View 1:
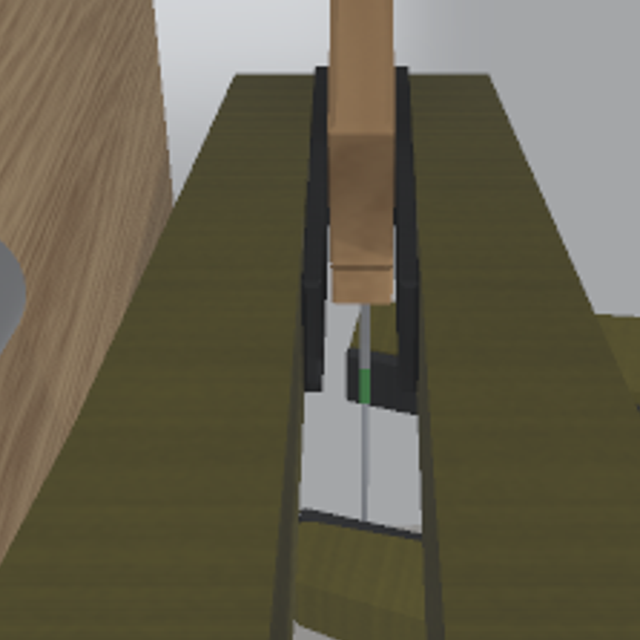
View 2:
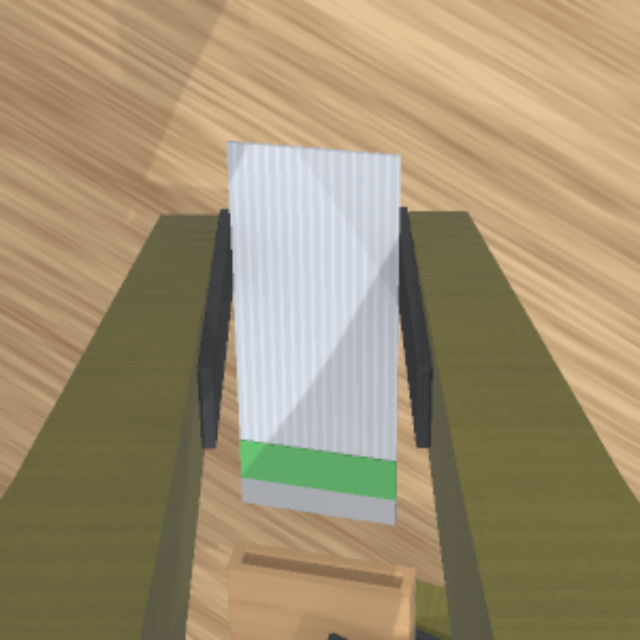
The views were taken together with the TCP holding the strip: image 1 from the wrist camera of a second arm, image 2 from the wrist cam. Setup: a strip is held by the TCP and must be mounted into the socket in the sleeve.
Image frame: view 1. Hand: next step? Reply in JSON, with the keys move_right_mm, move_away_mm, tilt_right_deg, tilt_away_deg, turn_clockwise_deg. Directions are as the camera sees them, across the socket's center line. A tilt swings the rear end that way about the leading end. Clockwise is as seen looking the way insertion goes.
{"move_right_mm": -0.3, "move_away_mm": 0.0, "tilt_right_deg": 0, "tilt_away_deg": 1, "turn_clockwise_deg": 0}
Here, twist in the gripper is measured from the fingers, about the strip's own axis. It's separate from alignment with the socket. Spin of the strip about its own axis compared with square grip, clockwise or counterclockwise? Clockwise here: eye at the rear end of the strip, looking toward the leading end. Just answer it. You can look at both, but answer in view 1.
Clockwise
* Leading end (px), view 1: [365, 258]
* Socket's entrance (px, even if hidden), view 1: [362, 195]
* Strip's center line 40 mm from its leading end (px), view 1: [365, 472]
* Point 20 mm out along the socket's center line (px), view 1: [362, 317]
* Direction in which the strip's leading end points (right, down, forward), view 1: [0.00, -0.75, -0.67]
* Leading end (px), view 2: [318, 511]
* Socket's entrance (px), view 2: [320, 568]
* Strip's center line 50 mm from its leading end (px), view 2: [312, 164]
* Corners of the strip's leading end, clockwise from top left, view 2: [244, 497], [396, 520], [394, 525], [242, 502]
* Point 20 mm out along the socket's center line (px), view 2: [317, 446]
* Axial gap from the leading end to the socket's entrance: 10 mm
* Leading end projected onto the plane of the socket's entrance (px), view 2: [320, 569]
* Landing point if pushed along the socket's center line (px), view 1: [365, 195]
